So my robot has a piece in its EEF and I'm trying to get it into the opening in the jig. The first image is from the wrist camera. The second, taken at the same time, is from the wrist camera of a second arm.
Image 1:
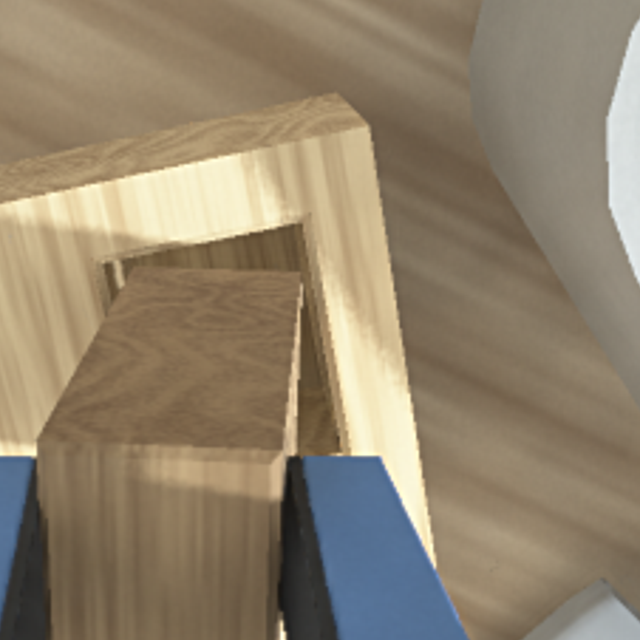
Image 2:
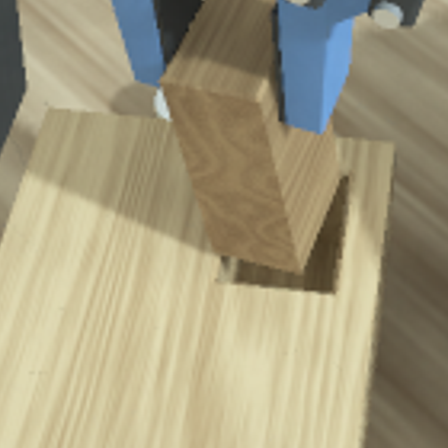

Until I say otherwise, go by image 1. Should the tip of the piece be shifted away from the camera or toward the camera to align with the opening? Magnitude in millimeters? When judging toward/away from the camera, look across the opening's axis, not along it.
0.1 mm toward
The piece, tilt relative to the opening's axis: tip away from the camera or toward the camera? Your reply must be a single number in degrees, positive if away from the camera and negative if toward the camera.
-1
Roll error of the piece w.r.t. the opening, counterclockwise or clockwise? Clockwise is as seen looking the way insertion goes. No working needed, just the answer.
clockwise
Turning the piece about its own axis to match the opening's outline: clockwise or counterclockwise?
counterclockwise
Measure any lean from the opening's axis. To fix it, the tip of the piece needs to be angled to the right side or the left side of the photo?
It needs to be angled to the left side.
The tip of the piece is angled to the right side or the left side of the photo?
It is angled to the right side.
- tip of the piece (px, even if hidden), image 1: (216, 370)
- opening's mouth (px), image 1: (225, 362)
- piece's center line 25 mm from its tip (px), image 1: (196, 444)
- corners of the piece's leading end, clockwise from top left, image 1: (141, 272), (294, 276), (287, 463), (143, 457)
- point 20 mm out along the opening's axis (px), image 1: (230, 414)
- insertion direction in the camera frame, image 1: [0.01, -0.38, 0.93]
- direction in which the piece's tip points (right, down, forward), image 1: [0.12, -0.40, 0.91]
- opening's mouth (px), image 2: (284, 223)
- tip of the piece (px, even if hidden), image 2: (278, 216)
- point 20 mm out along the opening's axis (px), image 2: (281, 169)
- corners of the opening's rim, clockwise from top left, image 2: (241, 161), (349, 173), (331, 290), (216, 277)
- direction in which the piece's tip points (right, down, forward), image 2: [0.11, 0.69, 0.72]
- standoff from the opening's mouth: 2.5 mm
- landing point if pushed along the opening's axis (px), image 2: (279, 222)
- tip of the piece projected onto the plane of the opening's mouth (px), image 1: (216, 364)
